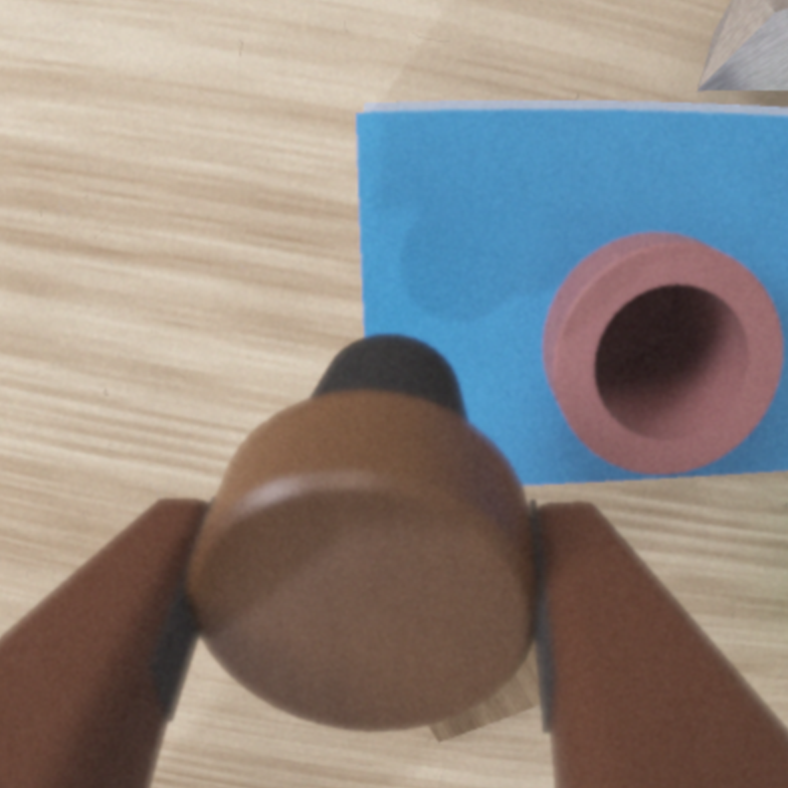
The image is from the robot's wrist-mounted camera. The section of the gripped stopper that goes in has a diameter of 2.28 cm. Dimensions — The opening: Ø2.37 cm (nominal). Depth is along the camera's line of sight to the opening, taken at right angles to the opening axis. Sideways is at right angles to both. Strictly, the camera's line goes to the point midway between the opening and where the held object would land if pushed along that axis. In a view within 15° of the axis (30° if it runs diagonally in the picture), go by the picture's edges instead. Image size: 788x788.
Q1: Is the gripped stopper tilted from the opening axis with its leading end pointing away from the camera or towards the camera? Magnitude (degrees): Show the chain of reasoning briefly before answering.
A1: Leading end at (390, 397)
30 mm back along its center line: (370, 542)
If it were straight, that would be at (386, 495)
The difference has a component of 38.7 px away from the camera
At about 9.44 px/mm, that's 38.7 / 9.44 = 4.1 mm
Its tail end leans asin(4.1 / 30) = 8° that way, so its leading end points towards the camera
So: 8° towards

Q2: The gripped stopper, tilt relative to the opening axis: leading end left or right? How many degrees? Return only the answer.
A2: 8° right

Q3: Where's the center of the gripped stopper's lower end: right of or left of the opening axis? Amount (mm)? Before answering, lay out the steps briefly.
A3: Leading end at (390, 397), opening at (673, 363)
Gap along the axis ≈ 11.7 mm
Pushed straight in, it lands at (392, 370)
Its miss has a component of 258.3 px left
Scale that way ≈ 7.07 px/mm
Offset = 258.3 / 7.07 = 36.5 mm
So: 36.5 mm left
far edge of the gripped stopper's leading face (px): (423, 450)
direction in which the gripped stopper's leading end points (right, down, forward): [0.00, -0.46, 0.89]
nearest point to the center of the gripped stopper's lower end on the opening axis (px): (697, 388)
